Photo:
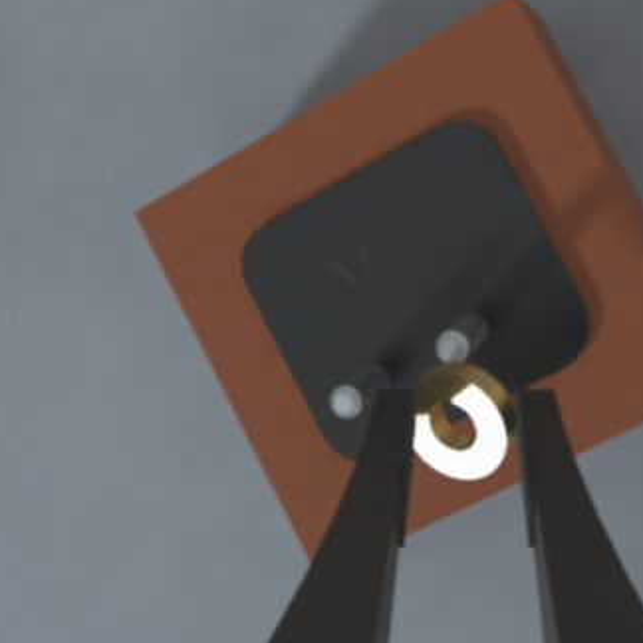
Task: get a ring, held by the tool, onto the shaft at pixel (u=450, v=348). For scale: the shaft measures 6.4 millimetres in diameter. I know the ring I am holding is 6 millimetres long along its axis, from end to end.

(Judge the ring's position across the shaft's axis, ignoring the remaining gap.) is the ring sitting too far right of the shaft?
yes

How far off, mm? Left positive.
-4 mm

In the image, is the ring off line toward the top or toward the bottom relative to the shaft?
Toward the bottom

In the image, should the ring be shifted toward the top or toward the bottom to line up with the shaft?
Toward the top

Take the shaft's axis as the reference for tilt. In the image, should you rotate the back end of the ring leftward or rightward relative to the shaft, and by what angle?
Rightward, 15°

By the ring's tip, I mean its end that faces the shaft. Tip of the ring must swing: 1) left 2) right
1

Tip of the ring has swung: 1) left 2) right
2

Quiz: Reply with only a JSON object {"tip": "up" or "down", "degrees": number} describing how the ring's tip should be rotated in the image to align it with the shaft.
{"tip": "down", "degrees": 15}

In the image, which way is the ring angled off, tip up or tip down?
Tip up
